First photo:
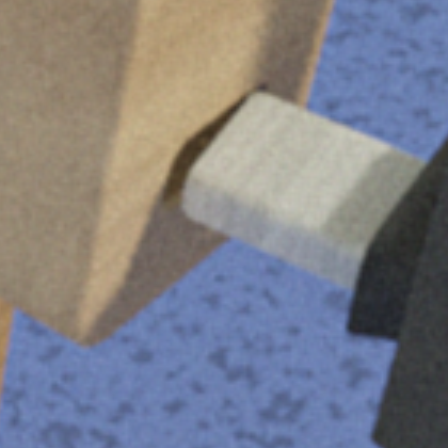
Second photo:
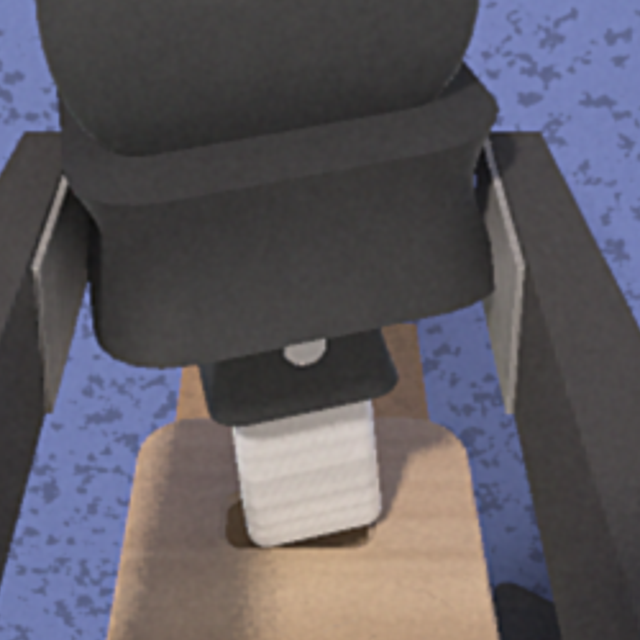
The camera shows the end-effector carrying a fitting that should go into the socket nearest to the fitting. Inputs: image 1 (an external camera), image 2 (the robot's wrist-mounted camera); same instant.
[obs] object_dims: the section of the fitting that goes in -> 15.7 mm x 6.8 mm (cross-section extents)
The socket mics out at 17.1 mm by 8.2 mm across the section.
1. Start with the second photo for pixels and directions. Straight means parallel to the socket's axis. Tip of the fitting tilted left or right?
Right
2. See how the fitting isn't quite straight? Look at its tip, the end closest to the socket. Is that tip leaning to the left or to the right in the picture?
Right
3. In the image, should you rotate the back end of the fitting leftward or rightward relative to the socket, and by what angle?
Rightward, 5°
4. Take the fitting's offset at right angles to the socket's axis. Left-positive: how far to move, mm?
2 mm
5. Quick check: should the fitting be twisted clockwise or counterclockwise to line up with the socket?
clockwise
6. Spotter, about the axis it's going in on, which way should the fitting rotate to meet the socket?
Clockwise
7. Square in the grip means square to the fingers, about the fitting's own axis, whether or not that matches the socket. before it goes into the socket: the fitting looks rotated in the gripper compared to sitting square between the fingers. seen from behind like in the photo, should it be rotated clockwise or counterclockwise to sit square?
clockwise
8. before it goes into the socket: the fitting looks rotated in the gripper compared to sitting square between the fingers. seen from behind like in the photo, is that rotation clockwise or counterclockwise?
counterclockwise
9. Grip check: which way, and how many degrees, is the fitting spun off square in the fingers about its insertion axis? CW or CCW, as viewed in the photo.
CCW 12°
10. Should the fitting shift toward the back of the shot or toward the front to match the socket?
Toward the back
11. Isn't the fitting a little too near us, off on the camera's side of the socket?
Yes
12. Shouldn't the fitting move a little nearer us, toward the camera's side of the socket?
No
